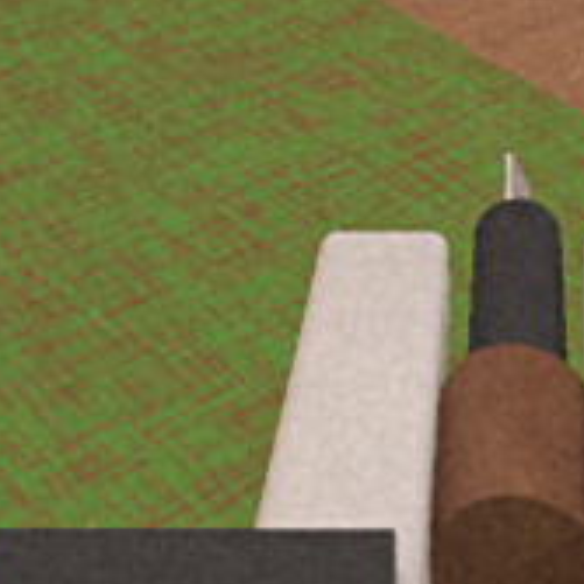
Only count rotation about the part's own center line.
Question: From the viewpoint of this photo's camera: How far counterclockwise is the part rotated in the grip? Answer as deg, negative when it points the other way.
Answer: +24.0

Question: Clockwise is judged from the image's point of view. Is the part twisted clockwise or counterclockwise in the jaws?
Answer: counterclockwise

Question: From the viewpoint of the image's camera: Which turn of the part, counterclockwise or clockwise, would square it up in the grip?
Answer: clockwise
